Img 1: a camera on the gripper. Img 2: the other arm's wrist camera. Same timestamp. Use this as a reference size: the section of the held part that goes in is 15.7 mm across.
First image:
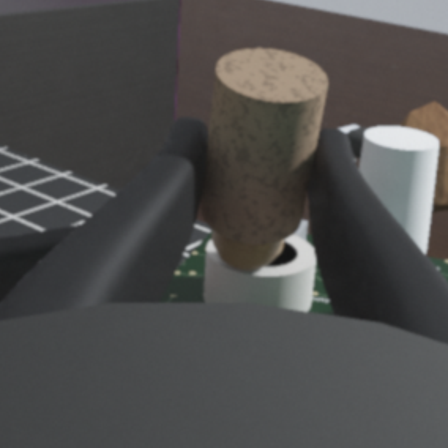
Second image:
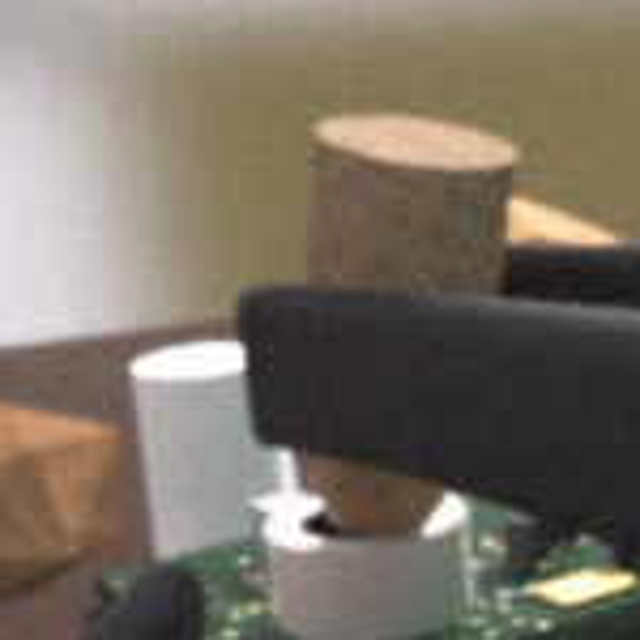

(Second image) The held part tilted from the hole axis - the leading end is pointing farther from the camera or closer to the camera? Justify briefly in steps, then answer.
If it were straight, the held part would be seen about 73° from end-on
It's seen about 65° from end-on
Its back end leans 73 - 65 = 8° closer to the camera, so its leading end points farther from the camera
So: Farther
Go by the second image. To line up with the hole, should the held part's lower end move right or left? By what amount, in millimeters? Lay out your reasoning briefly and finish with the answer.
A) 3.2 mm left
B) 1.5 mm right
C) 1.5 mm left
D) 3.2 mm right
Leading end at (377, 514), hole at (365, 517)
Gap along the axis ≈ 2.4 mm
Pushed straight in, it lands at (379, 533)
Its miss has a component of 12.2 px right
Scale that way ≈ 8.21 px/mm
Offset = 12.2 / 8.21 = 1.5 mm
So: C
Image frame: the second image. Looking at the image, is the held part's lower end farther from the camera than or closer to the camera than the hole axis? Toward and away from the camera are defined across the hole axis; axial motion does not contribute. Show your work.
The second image: leading end at (377, 514), hole at (365, 517)
The first image: leading end at (245, 251), hole at (261, 250)
Let g be the gap along the axis, d the offset away from the second image's camera, and s the offset to the right in the second image
s ≈ 1.5 mm
In the second image it looks 0.3 mm out along the axis: 0.96 g + 0.29 d = 0.3
In the first image it looks -3.5 mm across the axis (right is positive): 0.65 d + 0.76 s = -3.5
Solving: g = 2.5 mm, d = -7.1 mm
So: Closer
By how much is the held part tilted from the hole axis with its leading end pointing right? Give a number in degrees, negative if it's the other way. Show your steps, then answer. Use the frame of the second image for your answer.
Leading end at (377, 514)
30 mm back along its center line: (403, 270)
If it were straight, that would be at (347, 261)
The difference has a component of 53.7 px right
At about 8.92 px/mm, that's 53.7 / 8.92 = 6.0 mm
Its back end leans asin(6.0 / 30) = 12° that way, so its leading end points left
So: -12
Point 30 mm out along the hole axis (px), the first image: (272, 125)
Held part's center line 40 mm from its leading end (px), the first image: (269, 93)
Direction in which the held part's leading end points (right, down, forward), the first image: [-0.14, 0.84, 0.53]
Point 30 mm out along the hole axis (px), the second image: (336, 274)
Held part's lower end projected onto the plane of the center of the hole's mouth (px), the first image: (244, 261)
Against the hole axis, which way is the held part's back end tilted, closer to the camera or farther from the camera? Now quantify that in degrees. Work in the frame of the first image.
Closer, 14 deg
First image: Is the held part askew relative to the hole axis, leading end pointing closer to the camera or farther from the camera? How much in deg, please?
Farther, 14 deg
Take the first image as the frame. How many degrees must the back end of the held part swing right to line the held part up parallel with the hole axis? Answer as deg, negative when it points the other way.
-3
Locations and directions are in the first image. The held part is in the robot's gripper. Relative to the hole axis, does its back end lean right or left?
Right
